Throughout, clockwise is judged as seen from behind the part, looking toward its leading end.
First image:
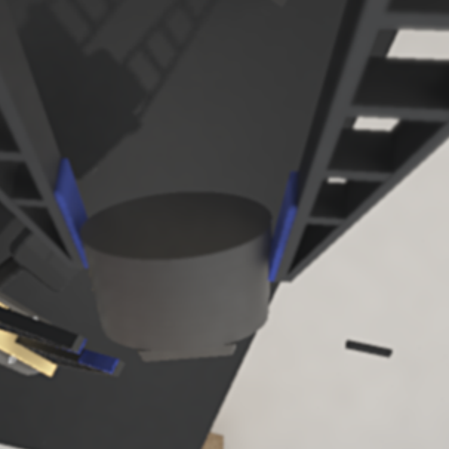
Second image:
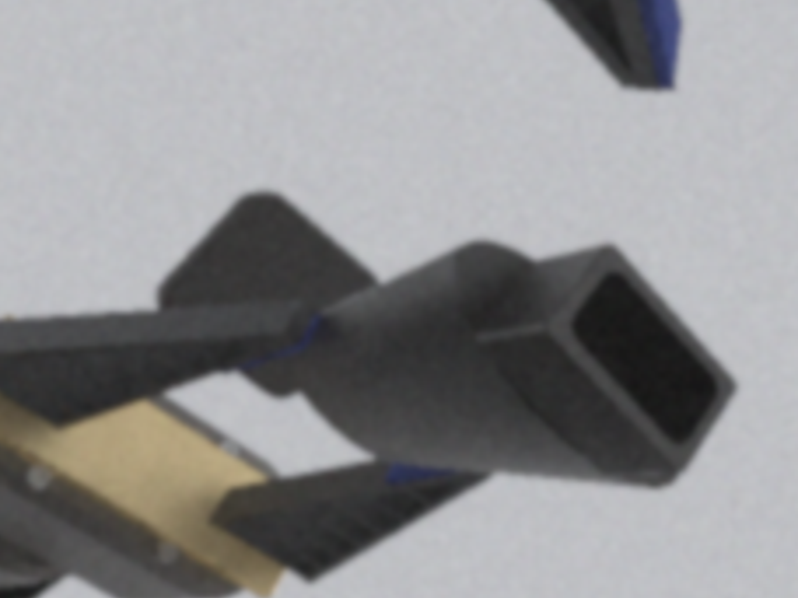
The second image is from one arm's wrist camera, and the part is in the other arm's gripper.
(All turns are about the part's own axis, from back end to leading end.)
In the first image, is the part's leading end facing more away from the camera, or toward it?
Away
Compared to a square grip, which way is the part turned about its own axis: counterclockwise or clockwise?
Counterclockwise
